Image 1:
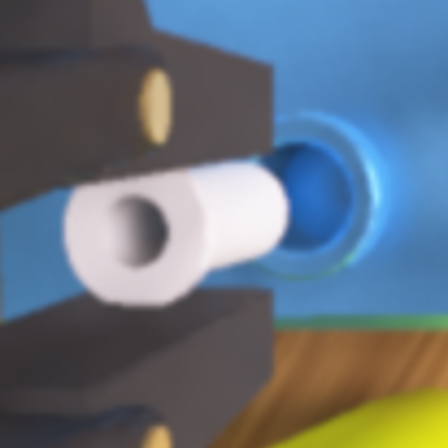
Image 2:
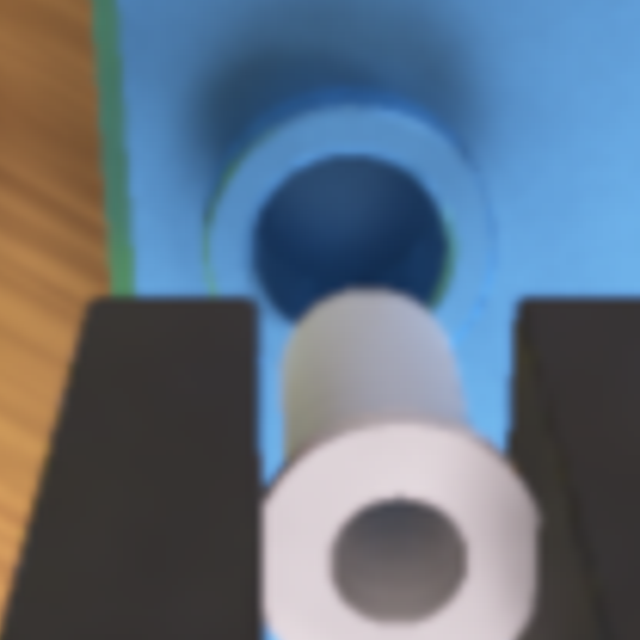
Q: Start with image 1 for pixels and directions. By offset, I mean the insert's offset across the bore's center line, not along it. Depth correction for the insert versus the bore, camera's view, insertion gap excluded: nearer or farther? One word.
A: farther
